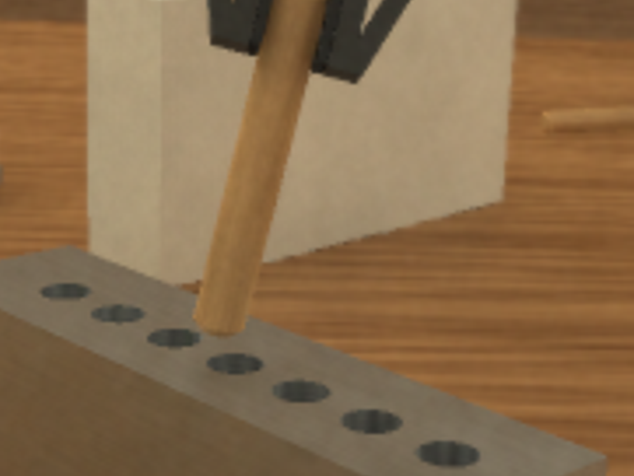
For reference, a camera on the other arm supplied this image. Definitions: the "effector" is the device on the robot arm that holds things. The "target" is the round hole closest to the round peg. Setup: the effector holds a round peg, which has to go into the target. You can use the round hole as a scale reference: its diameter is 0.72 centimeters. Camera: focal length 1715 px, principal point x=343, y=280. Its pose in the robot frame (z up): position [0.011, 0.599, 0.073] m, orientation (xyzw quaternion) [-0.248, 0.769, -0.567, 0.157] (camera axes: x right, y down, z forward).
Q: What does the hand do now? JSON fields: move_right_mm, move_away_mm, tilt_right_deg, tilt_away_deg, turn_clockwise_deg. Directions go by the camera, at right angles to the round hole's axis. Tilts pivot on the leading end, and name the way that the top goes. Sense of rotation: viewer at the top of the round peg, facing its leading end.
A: {"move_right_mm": 2.4, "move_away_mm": -1.0, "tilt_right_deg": -12, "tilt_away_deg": -2, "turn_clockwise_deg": 0}
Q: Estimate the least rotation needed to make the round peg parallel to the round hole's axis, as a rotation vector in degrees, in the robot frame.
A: [-9, 9, 0]
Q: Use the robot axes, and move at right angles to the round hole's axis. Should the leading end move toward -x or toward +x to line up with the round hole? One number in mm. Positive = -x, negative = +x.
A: 2.5
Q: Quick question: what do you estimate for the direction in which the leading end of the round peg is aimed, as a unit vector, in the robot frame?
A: [0.15, 0.15, -0.98]
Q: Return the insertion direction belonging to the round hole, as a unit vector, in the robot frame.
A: [0.00, 0.00, -1.00]
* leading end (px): x=216, y=331
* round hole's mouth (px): x=235, y=363
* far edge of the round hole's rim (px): x=235, y=353
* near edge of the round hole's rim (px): x=235, y=374
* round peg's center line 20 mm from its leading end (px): x=255, y=177
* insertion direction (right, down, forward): [-0.04, 0.95, 0.31]
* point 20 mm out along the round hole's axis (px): x=238, y=207
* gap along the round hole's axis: 3.8 mm
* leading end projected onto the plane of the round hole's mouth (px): x=215, y=360
